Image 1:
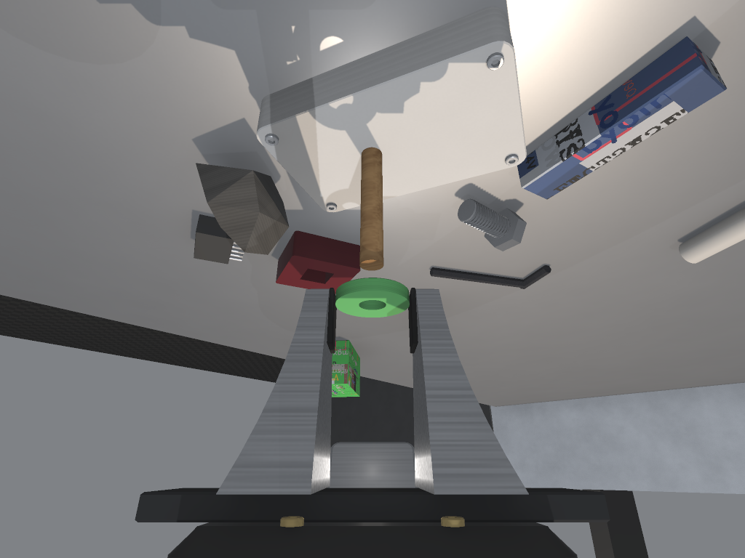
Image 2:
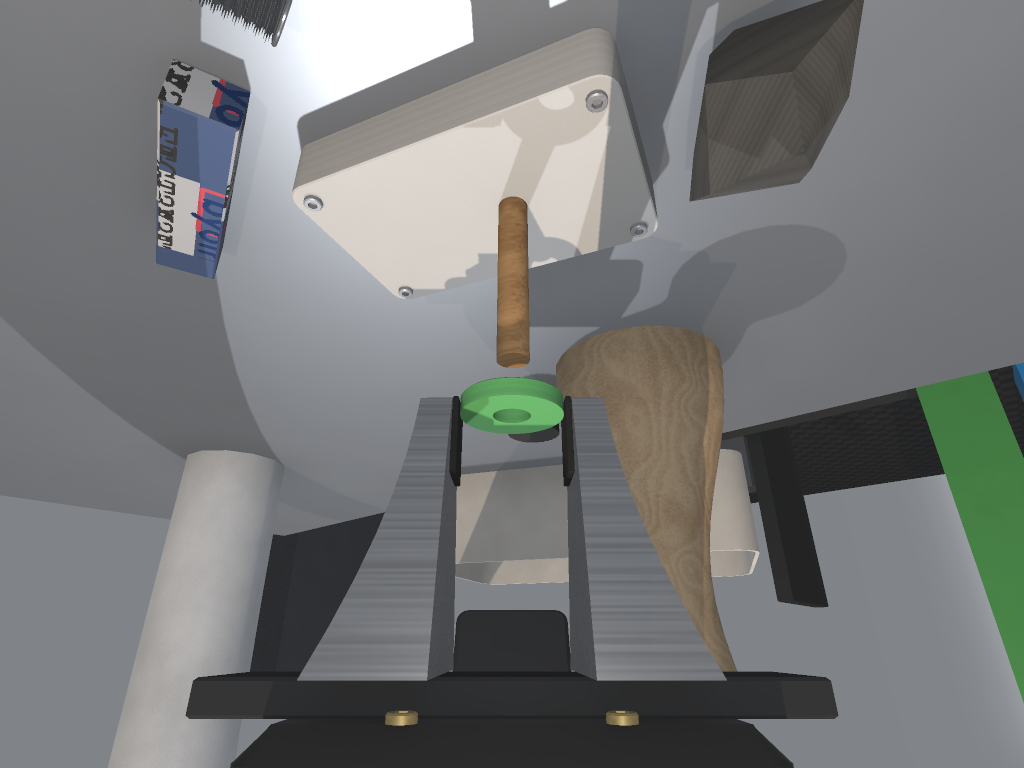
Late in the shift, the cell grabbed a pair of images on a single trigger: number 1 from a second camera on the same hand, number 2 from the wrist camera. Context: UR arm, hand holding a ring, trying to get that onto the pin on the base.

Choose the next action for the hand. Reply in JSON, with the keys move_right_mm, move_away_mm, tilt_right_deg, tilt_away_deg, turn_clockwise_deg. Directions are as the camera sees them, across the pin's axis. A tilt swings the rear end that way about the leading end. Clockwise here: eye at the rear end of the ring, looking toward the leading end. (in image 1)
{"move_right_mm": -0.3, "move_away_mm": 0.0, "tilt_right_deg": 0, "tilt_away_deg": 0, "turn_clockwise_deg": 0}
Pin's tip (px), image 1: (371, 265)
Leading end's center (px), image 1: (372, 292)
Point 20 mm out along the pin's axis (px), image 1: (371, 323)
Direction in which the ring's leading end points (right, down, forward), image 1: [0.00, -0.91, 0.42]
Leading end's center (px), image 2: (511, 398)
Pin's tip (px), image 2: (513, 360)
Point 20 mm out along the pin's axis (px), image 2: (513, 442)
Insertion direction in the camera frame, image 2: [0.00, -0.90, 0.43]
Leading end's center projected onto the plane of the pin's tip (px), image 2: (511, 360)
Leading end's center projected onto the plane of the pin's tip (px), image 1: (372, 265)
